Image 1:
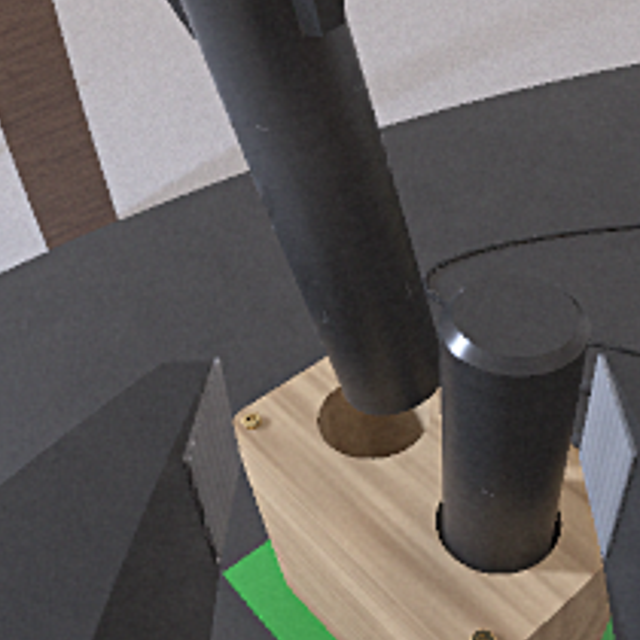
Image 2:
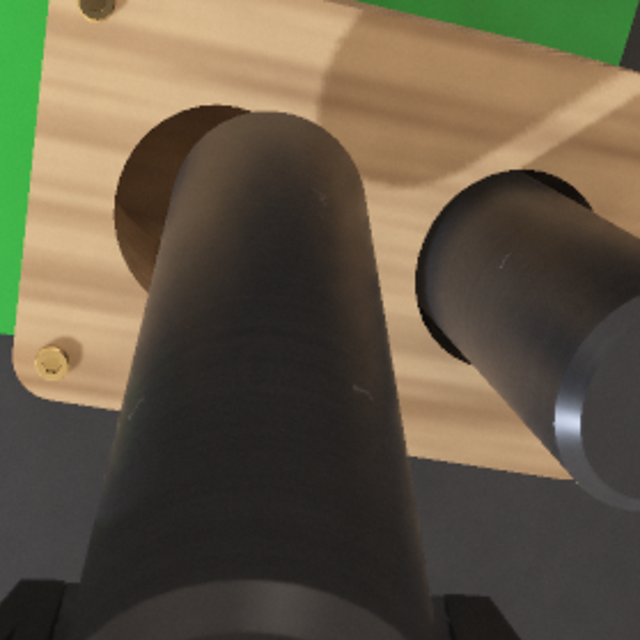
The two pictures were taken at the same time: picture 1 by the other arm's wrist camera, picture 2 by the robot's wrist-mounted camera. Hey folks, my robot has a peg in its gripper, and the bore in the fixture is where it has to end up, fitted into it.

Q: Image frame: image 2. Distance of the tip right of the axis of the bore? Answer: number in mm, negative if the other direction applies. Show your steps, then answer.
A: Tip at (268, 210), bore at (217, 217)
Gap along the axis ≈ 12.3 mm
Pushed straight in, it lands at (256, 192)
Its miss has a component of 40.1 px right
Scale that way ≈ 7.44 px/mm
Offset = 40.1 / 7.44 = 5.4 mm
Final answer: 5.4

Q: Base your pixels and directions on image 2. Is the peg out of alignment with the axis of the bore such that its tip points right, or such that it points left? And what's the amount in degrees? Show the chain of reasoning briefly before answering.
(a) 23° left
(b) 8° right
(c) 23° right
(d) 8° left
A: Tip at (268, 210)
50 mm back along its center line: (262, 379)
If it were straight, that would be at (340, 319)
The difference has a component of 75.1 px left
At about 10.72 px/mm, that's 75.1 / 10.72 = 7.0 mm
Its rear end leans asin(7.0 / 50) = 8° that way, so its tip points right
Final answer: b

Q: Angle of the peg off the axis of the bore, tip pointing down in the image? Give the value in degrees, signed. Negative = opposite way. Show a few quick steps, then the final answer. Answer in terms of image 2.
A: Tip at (268, 210)
50 mm back along its center line: (262, 379)
If it were straight, that would be at (340, 319)
The difference has a component of 59.5 px down in the image
At about 10.76 px/mm, that's 59.5 / 10.76 = 5.5 mm
Its rear end leans asin(5.5 / 50) = 6° that way, so its tip points up in the image
Final answer: -6

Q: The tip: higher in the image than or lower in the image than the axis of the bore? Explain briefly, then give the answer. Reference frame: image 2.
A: Tip at (268, 210), bore at (217, 217)
Gap along the axis ≈ 12.3 mm
Pushed straight in, it lands at (256, 192)
Its miss has a component of 23.4 px up in the image
Scale that way ≈ 7.89 px/mm
Offset = 23.4 / 7.89 = 3.0 mm
Final answer: Higher

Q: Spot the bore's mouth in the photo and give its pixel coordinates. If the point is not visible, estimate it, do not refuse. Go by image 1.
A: (373, 415)

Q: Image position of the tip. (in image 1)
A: (395, 381)

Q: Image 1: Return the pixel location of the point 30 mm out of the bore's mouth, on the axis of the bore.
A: (362, 322)

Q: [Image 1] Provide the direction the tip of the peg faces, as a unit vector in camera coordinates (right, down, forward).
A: [0.22, 0.62, 0.75]

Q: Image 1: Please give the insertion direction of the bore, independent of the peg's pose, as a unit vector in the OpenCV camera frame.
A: [0.05, 0.64, 0.76]

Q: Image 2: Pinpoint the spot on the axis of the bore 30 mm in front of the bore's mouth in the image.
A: (242, 270)

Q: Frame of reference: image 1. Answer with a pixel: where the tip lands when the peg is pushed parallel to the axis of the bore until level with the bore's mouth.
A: (398, 417)
